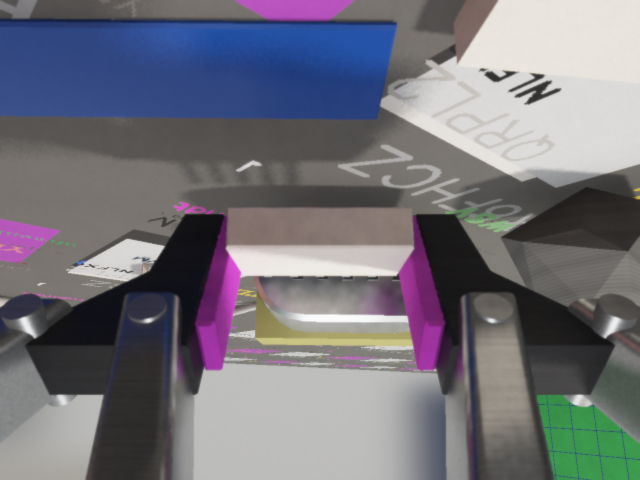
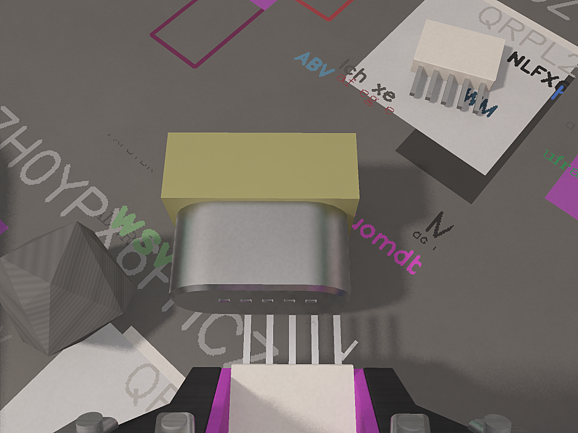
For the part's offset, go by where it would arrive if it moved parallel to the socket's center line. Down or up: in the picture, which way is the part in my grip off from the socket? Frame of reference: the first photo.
down
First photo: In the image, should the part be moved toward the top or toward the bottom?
Top
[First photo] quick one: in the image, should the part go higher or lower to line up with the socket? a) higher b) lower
a
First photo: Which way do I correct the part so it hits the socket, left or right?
right
